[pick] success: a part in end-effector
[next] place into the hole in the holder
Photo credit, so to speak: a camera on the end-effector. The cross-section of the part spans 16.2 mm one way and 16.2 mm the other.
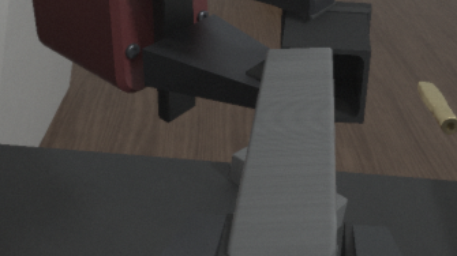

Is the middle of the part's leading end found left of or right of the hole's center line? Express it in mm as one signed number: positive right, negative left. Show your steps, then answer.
Tip at x=300, y=75, hole at x=324, y=86
Gap along the axis ≈ 0.8 mm
Pushed straight in, it lands at x=301, y=73
Its miss has a component of 23.4 px left
Scale that way ≈ 3.93 px/mm
Offset = 23.4 / 3.93 = 6.0 mm
=> -6.0

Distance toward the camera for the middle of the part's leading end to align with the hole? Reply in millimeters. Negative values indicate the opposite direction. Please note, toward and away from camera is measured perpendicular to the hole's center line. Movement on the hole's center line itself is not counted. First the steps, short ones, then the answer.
Tip at x=300, y=75, hole at x=324, y=86
Gap along the axis ≈ 0.8 mm
Pushed straight in, it lands at x=301, y=73
Its miss has a component of 11.9 px toward the camera
Scale that way ≈ 3.32 px/mm
Offset = 11.9 / 3.32 = 3.6 mm
=> -3.6

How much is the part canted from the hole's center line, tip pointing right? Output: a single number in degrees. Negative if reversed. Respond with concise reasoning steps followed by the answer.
Tip at x=300, y=75
50 mm back along its center line: x=289, y=223
If it were straight, that would be at x=289, y=236
The difference has a component of 0.8 px left
At about 5.79 px/mm, that's 0.8 / 5.79 = 0.1 mm
Its back end leans asin(0.1 / 50) = 0° that way
=> 0

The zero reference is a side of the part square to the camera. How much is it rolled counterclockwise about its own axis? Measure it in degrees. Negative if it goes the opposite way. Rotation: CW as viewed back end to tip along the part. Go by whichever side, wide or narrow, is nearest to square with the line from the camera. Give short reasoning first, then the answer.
Across its tip, its midline runs from x=272, y=76 to x=329, y=74
Square to the camera, that would run from x=272, y=73 to x=329, y=77
So it's rolled about 7° counterclockwise
=> 7

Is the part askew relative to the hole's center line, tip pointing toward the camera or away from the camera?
Away

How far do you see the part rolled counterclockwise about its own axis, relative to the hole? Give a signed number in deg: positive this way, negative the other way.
6

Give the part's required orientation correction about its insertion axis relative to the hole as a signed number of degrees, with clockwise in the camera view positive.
6°

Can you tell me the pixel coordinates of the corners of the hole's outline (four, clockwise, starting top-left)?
x=287, y=51, x=365, y=55, x=358, y=119, x=284, y=115

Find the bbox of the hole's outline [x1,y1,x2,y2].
[284, 51, 365, 119]

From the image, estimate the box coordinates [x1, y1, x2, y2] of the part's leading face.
[270, 48, 330, 100]

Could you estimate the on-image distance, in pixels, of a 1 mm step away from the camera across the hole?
3.3
